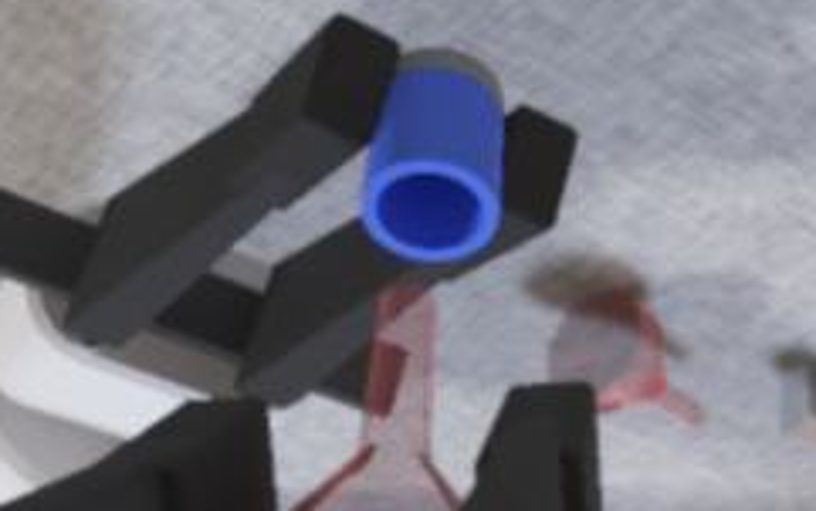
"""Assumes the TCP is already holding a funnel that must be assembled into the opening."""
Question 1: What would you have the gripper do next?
It's lined up and straight, so push it straight in.
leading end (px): (409, 303)
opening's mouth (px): (429, 212)
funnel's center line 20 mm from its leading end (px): (397, 425)
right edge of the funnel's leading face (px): (436, 306)
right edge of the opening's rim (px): (483, 218)
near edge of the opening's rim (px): (433, 172)
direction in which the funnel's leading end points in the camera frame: [-0.03, -0.77, 0.64]
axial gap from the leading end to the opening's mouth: 17 mm
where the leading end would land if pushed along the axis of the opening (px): (418, 211)
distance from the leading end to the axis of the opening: 2 mm
